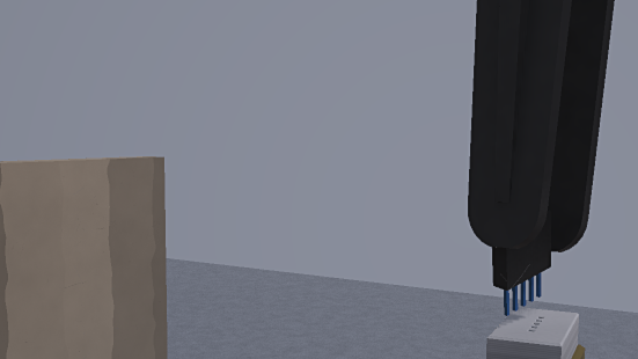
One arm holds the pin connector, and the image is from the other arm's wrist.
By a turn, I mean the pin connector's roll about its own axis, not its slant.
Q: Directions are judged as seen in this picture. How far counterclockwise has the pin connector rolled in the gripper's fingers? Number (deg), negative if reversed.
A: -8.3

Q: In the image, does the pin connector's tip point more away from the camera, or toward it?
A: away

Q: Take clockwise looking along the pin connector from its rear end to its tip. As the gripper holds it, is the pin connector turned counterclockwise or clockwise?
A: clockwise
